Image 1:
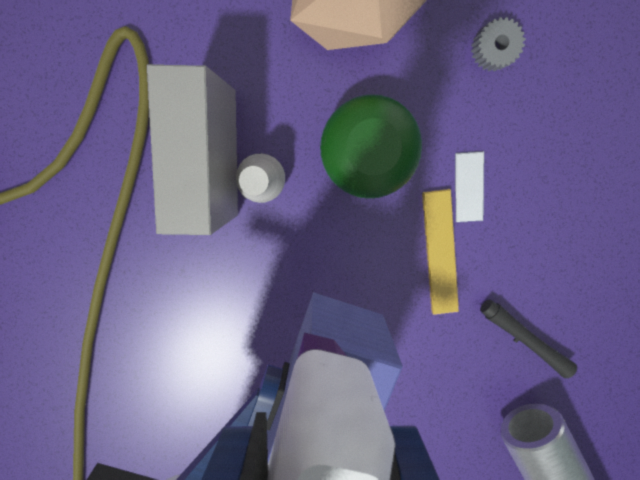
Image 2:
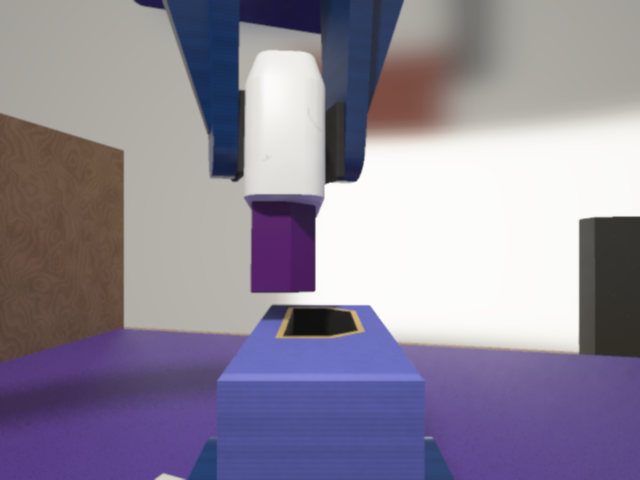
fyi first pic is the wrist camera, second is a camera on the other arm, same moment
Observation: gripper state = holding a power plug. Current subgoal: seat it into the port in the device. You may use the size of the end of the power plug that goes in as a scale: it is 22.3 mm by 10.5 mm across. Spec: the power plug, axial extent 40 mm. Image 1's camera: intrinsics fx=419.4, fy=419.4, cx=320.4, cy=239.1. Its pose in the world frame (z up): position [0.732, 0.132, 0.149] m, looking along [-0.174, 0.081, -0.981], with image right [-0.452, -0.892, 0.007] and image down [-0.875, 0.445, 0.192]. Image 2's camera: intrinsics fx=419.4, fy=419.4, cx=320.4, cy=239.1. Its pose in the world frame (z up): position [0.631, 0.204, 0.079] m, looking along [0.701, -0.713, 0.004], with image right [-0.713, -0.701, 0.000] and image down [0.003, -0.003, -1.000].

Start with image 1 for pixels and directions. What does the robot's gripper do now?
Swing the power plug's tail end 5.5 degrees away from the viewer, pivoting on its tip. Twist it 3.9 degrees clockwise, as seen from its tail end. Shift the power plug 4 mm to the right and 10 mm away from the viewer. Then guide it straight in.
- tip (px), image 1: (315, 388)
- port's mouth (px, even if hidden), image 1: (332, 419)
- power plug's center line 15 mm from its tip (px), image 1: (317, 429)
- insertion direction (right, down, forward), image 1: [0.00, -0.20, 0.98]
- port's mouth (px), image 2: (321, 320)
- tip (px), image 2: (285, 290)
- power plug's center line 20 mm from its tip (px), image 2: (285, 184)
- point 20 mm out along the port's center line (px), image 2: (321, 198)
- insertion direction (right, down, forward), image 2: [0.00, 1.00, 0.01]
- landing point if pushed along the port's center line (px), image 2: (285, 311)
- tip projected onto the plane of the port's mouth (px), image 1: (315, 378)
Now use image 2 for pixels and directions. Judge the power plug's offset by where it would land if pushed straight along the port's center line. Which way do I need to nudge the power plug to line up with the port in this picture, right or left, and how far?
Right, 6 mm
